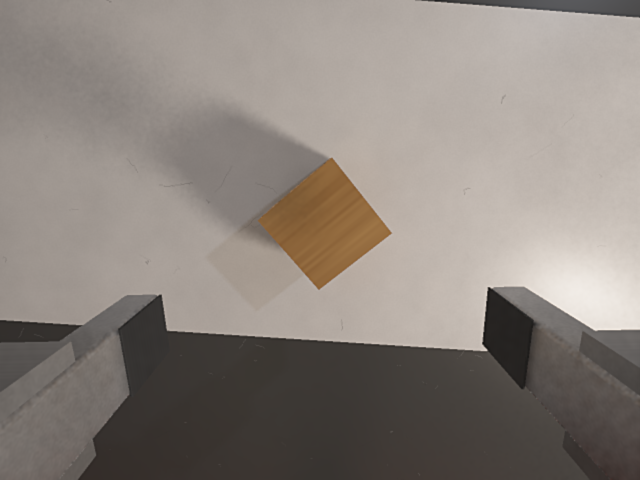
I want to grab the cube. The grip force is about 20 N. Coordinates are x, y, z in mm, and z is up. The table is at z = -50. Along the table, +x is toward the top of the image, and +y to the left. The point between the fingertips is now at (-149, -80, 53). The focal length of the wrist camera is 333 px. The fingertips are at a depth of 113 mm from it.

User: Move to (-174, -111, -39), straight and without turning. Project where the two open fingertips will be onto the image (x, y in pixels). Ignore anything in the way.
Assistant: (285, 289) and (458, 285)

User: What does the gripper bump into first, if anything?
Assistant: Nothing
